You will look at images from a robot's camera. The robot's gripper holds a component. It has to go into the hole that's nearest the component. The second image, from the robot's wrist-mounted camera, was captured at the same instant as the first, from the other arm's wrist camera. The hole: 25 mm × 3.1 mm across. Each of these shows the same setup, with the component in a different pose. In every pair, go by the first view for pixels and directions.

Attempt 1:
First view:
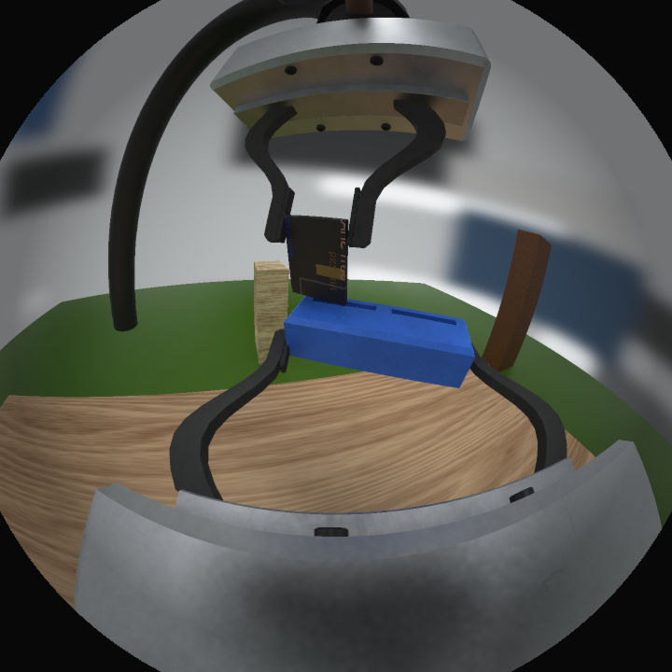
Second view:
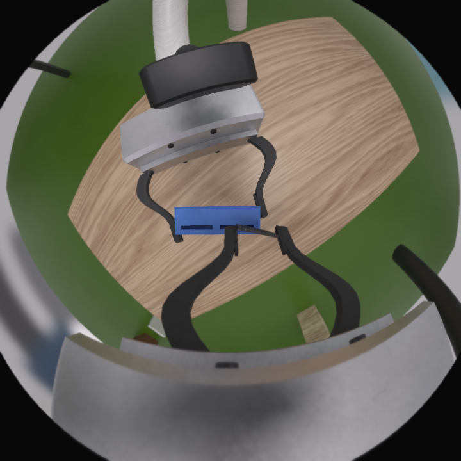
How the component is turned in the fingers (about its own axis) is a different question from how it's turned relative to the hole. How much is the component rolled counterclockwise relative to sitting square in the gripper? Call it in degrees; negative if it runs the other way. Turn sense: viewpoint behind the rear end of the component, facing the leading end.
-12
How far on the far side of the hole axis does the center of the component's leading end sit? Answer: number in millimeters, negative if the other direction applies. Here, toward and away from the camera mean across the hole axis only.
4.0
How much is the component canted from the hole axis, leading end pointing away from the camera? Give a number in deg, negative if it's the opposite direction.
3
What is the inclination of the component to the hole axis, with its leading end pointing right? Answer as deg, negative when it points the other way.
1

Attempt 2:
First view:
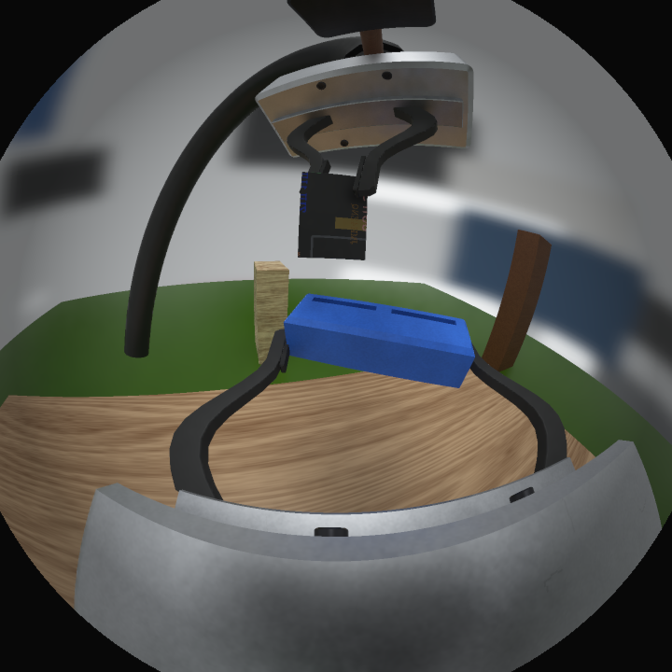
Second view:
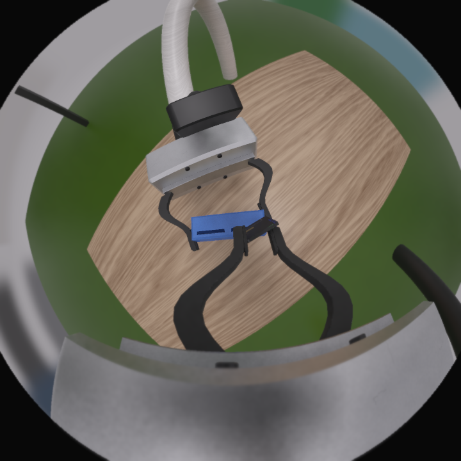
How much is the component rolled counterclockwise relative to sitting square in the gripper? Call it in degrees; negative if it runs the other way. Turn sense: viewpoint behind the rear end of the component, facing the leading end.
31
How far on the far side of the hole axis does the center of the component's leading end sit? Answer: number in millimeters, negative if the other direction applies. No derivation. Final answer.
2.4
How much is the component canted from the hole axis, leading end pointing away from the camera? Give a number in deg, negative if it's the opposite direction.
-21
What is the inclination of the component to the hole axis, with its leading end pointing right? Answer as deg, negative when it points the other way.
-2

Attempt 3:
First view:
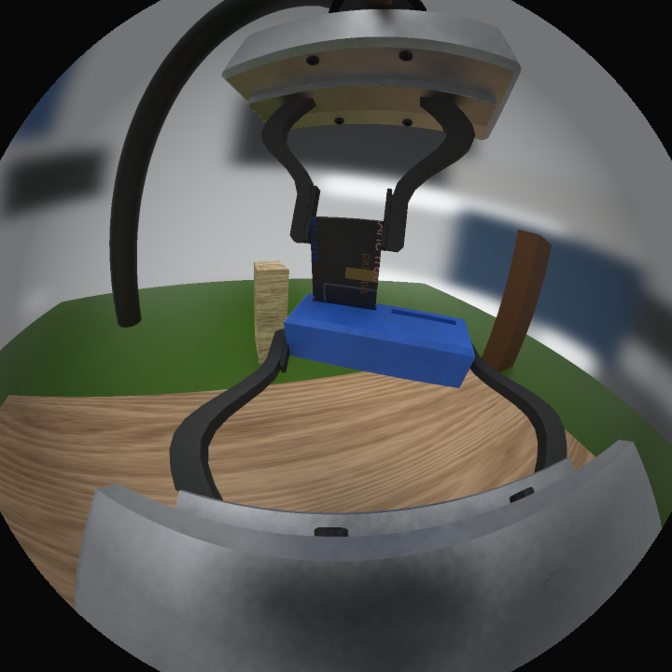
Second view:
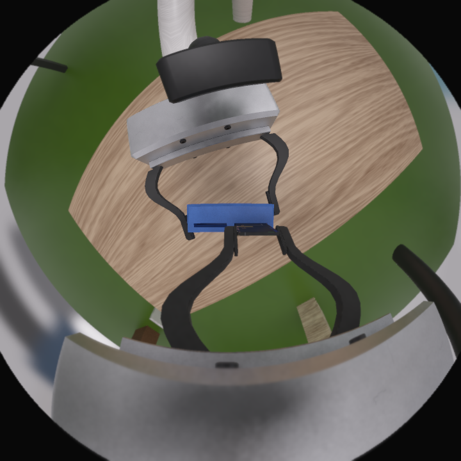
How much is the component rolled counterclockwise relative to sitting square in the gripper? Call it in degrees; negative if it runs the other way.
0
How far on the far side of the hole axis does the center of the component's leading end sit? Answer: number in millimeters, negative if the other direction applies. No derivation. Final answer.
0.0
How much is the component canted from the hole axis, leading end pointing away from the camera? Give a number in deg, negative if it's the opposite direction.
0
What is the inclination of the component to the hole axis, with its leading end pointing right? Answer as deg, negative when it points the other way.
0

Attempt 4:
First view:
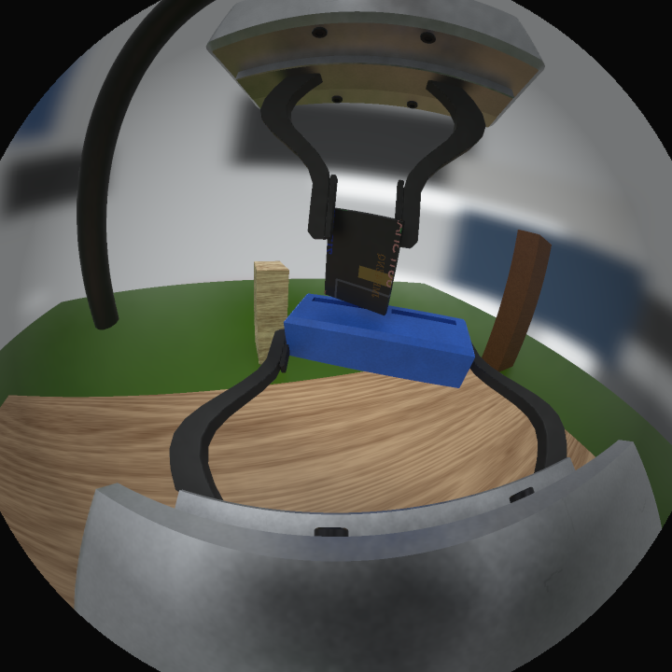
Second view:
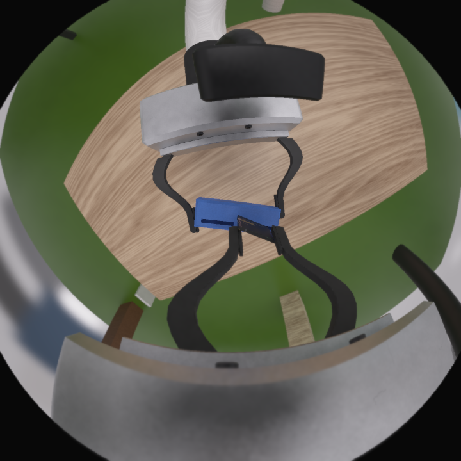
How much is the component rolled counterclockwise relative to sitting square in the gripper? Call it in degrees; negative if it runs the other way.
-22
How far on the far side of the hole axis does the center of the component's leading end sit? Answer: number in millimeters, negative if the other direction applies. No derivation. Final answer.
-4.9
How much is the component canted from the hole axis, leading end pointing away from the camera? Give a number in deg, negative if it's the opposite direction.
1
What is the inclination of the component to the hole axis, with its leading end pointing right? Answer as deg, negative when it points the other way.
-4

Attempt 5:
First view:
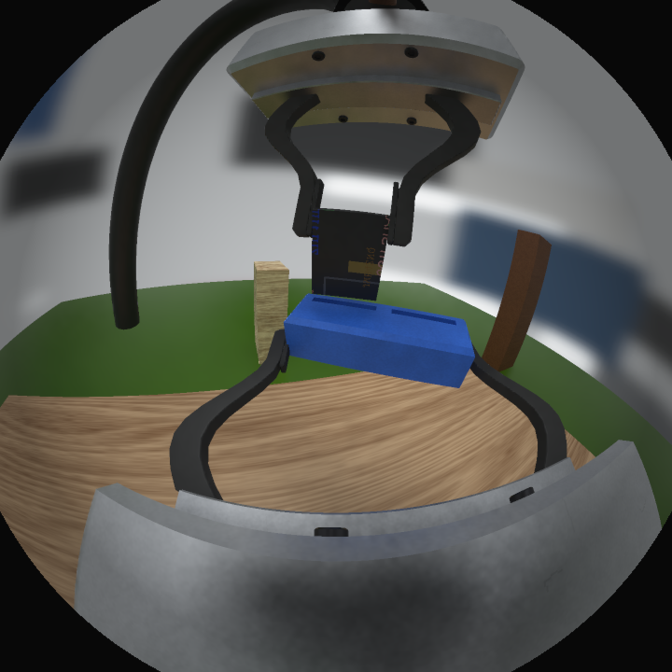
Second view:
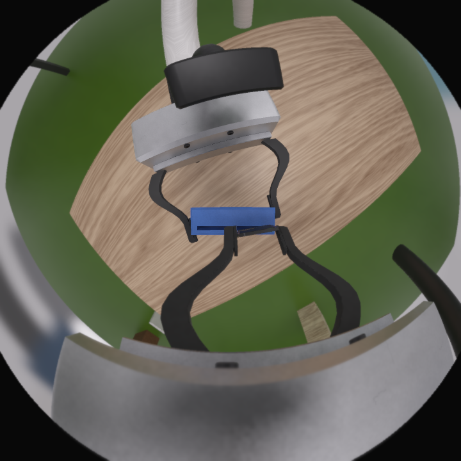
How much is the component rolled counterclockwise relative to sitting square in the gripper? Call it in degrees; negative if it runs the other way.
10
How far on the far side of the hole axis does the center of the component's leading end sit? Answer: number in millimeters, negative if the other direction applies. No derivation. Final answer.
0.1
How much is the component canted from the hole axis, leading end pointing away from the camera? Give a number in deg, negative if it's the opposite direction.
6
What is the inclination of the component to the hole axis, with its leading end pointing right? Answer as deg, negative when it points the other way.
-3
